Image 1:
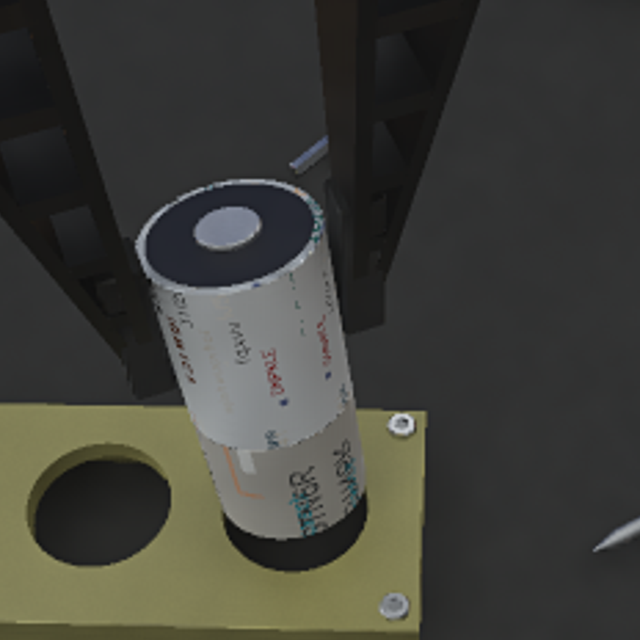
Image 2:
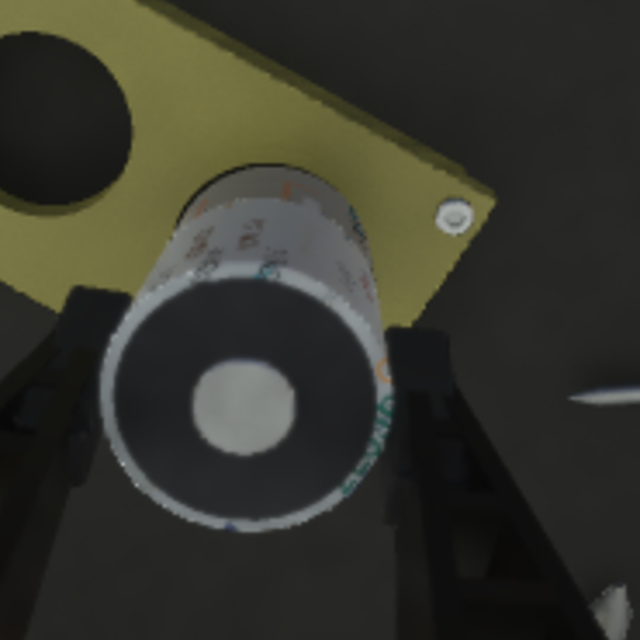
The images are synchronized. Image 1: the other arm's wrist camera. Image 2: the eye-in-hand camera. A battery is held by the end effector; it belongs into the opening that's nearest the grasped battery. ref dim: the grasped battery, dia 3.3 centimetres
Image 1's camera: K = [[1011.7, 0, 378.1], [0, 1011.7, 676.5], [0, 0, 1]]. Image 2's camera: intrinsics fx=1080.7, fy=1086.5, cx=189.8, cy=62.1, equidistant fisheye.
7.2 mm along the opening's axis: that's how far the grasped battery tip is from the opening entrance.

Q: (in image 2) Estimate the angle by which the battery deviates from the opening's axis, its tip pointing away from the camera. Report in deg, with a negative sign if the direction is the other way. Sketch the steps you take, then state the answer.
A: Tip at (271, 264)
50 mm back along its center line: (250, 370)
If it were straight, that would be at (247, 440)
The difference has a component of 65.3 px nearer to the camera
At about 6.71 px/mm, that's 65.3 / 6.71 = 9.7 mm
Its rear end leans asin(9.7 / 50) = 11° that way, so its tip points further from the camera
=> +11

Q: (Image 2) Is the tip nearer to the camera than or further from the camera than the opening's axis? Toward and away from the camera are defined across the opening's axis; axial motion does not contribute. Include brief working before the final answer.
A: Image 2: tip at (271, 264), opening at (268, 253)
Image 1: tip at (292, 483), opening at (295, 507)
Let g be the gap along the axis, d the offset away from image 2's camera, and s the offset to the right in image 2
s ≈ 0.7 mm
In image 2 it looks 1.7 mm out along the axis: 0.44 g + 0.9 d = 1.7
In image 1 it looks 5.3 mm out along the axis: 0.55 g - 0.82 d + 0.14 s = 5.3
Solving: g = 7.1 mm, d = -1.6 mm
=> Nearer
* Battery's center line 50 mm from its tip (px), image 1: (242, 288)
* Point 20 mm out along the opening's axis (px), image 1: (285, 455)
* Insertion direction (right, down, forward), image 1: [0.03, 0.39, 0.92]
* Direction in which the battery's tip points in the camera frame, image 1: [0.11, 0.55, 0.83]
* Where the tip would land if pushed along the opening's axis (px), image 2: (273, 245)
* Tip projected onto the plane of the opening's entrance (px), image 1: (295, 501)
